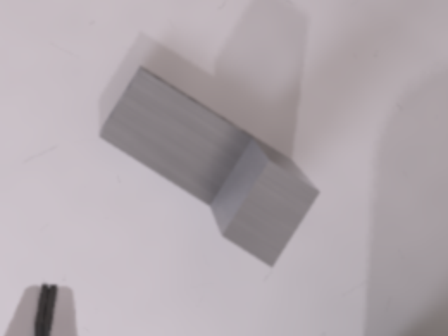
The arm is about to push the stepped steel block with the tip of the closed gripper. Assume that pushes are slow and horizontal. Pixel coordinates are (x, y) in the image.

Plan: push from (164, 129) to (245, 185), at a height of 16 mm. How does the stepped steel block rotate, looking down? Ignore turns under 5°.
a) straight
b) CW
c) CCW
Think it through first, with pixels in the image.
In the image, it goes mostly right.
The center of mass is at (226, 171).
The push's line passes through the center of mass.
Pushing right, through the center of mass, slides it with almost no turn.
Answer: a
